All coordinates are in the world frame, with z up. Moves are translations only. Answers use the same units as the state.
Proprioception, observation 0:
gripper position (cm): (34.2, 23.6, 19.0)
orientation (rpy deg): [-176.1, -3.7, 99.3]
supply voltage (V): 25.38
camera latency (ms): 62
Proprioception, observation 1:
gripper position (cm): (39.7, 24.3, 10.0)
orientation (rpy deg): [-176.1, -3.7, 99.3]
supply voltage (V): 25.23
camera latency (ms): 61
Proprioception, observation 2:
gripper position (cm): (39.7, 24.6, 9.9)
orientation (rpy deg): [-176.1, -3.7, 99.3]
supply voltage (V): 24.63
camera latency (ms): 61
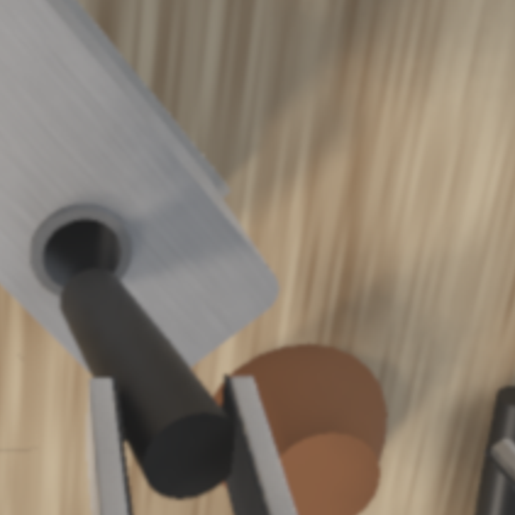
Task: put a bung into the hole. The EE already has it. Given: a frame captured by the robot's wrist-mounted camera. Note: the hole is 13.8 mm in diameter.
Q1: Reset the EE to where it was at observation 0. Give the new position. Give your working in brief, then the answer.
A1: Now at (39.7, 24.6, 9.9)
Move by (-5.5, -1.0, 9.1)
x: 39.7 - 5.5 = 34.2
y: 24.6 - 1.0 = 23.6
z: 9.9 + 9.1 = 19.0
Final answer: (34.2, 23.6, 19.0)
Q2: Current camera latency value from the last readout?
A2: 61 ms
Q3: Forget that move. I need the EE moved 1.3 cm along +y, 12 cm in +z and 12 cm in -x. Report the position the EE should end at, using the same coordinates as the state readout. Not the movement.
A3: (27.7, 25.9, 21.9)
